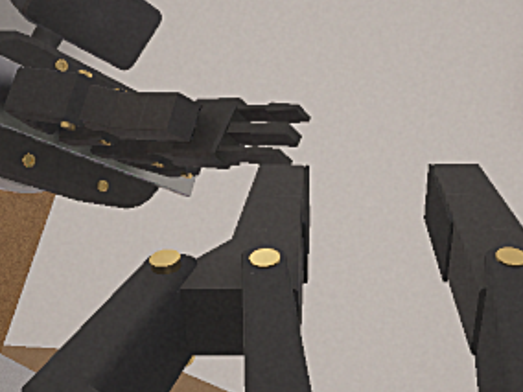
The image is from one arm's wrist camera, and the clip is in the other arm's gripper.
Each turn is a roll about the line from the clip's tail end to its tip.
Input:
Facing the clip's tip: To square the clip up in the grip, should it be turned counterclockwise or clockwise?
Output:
Counterclockwise
